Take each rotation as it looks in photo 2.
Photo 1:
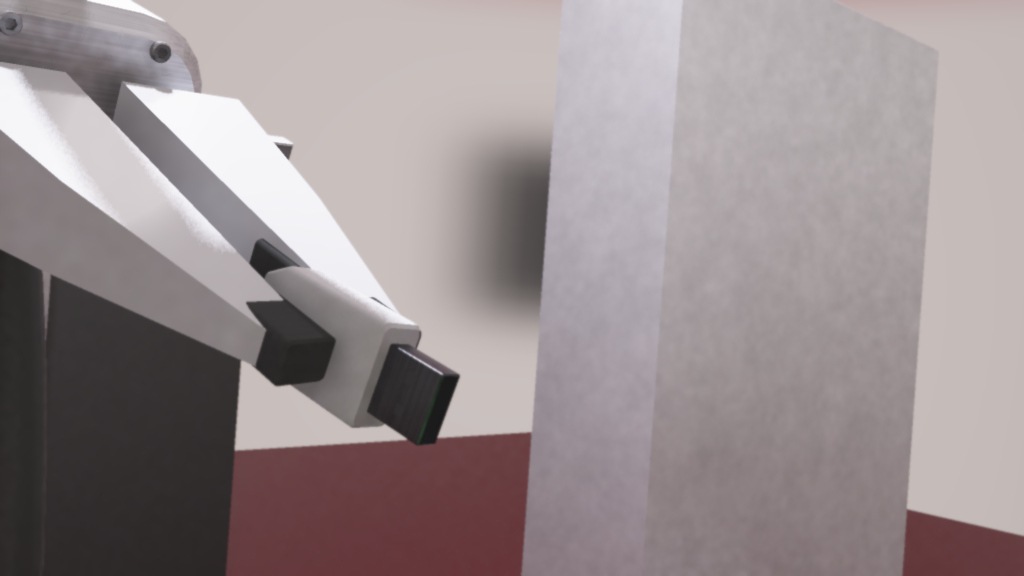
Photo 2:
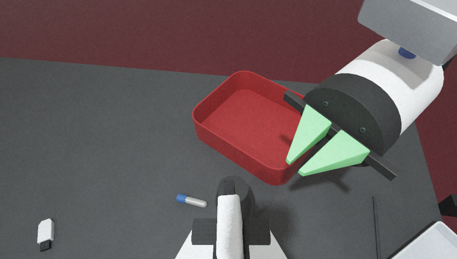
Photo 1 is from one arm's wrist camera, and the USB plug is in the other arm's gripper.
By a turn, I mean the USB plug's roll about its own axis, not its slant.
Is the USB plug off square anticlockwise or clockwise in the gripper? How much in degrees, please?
anticlockwise, 7°
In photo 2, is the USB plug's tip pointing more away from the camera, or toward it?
away
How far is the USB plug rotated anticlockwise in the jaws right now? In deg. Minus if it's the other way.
7
